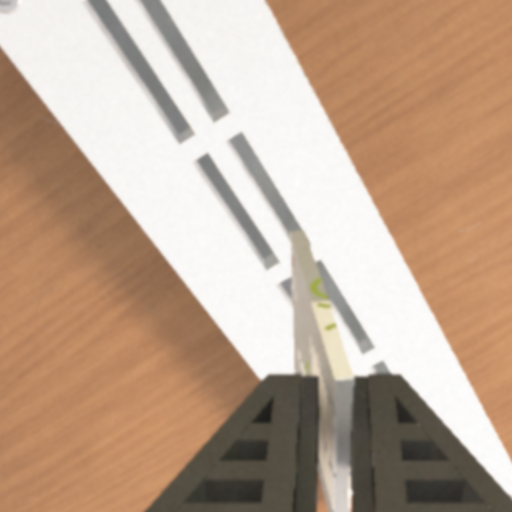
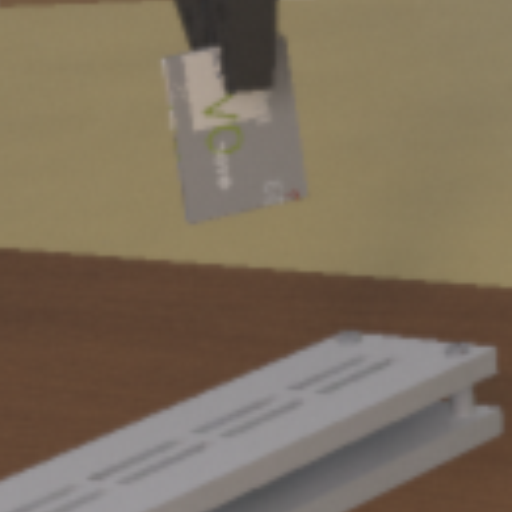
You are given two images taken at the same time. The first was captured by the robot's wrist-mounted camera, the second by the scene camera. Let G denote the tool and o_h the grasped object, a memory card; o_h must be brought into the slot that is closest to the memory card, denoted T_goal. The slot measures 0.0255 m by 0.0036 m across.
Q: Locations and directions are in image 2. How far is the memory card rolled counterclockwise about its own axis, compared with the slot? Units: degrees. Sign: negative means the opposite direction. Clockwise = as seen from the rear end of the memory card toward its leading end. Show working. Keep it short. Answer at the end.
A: Across its leading end, its midline runs from (188,224) to (306,195)
Matched to the slot, that would run from (206,228) to (287,191)
So it's rolled about 28° clockwise
Answer: -28
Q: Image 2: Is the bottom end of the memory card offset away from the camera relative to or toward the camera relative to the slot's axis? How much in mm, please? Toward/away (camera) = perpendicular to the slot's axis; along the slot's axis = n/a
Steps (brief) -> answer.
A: Image 2: leading end at (247,209), slot at (266,417)
Image 1: leading end at (299,306), slot at (270,195)
Let g be the gap along the axis, d the offset away from image 2's camera, and s the offset to the right in image 2
s ≈ 0.8 mm
In image 2 it looks 39.3 mm out along the axis: 0.96 g + 0.28 d = 39.3
In image 1 it looks -0.2 mm across the axis (right is positive): -0.85 d + 0.53 s = -0.2
Solving: g = 40.7 mm, d = 0.7 mm
Answer: Away, 0.7 mm
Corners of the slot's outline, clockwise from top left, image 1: (224,141), (242,130), (312,244), (296,253)
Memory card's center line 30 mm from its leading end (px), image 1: (339,448)
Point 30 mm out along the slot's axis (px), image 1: (292,275)
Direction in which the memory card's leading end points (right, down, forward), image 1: [-0.19, -0.67, 0.72]
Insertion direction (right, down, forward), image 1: [-0.17, -0.64, 0.75]
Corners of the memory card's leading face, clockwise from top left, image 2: (186,223), (304,194), (308,196), (190,225)
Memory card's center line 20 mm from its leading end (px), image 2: (233,107)
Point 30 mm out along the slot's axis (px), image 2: (250,266)
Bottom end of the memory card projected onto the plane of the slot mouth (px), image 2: (270,415)
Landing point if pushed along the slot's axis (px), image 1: (268,190)
